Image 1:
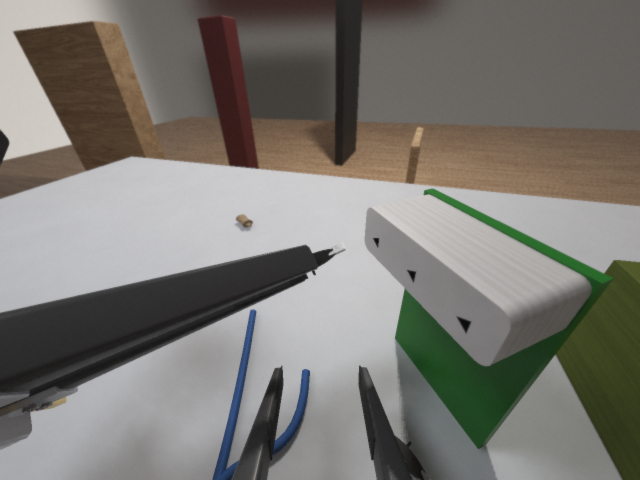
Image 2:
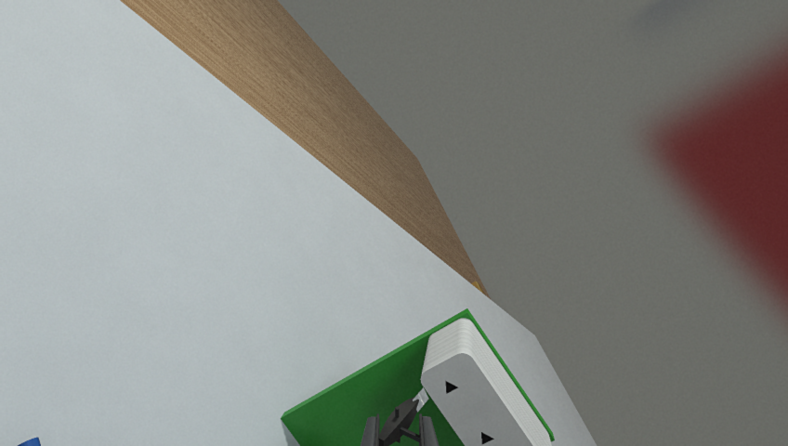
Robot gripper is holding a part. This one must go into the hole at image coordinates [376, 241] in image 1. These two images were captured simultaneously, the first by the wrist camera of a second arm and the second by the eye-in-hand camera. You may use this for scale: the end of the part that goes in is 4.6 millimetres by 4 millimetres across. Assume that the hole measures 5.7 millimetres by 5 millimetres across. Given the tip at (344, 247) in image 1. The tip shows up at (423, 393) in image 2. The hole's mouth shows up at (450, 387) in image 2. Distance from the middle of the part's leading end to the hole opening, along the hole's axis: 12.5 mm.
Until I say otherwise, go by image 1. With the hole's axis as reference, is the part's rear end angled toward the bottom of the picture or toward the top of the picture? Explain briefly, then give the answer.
Tip at (344, 247)
10 mm back along its center line: (326, 255)
If it were straight, that would be at (325, 251)
The difference has a component of 3.4 px toward the bottom of the picture
At about 2.02 px/mm, that's 3.4 / 2.02 = 1.7 mm
Its rear end leans asin(1.7 / 10) = 10° that way, so its tip points toward the top of the picture
Answer: Down
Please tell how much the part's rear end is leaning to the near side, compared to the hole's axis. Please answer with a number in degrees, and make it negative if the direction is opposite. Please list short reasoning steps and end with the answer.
If it were straight, the part would be seen about 68° from end-on
It's seen about 89° from end-on
Its rear end leans 89 - 68 = 21° to the far side, so its tip points to the near side
Answer: -21
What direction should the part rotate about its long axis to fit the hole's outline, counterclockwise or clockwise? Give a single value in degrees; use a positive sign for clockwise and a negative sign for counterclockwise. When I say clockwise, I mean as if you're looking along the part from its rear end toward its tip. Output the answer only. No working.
-37
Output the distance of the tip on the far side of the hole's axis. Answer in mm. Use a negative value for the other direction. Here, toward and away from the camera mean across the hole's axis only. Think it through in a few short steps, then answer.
Image 1: tip at (344, 247), hole at (376, 241)
Image 2: tip at (423, 393), hole at (450, 387)
Let g be the gap along the axis, d the offset away from image 1's camera, and s the offset downward in image 1
s ≈ -1.5 mm
In image 1 it looks 16.0 mm out along the axis: 0.88 g + 0.48 d = 16.0
In image 2 it looks -9.8 mm across the axis (right is positive): -0.97 d - 0.24 s = -9.8
Solving: g = 12.5 mm, d = 10.5 mm
Answer: 10.5
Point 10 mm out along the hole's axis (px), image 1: (358, 246)
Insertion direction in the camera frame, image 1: [0.93, -0.23, 0.29]
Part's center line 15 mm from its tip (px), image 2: (402, 417)
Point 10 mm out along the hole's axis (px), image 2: (448, 402)
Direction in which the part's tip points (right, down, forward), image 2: [0.54, -0.23, 0.81]
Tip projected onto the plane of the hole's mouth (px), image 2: (426, 375)
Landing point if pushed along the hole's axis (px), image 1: (366, 241)
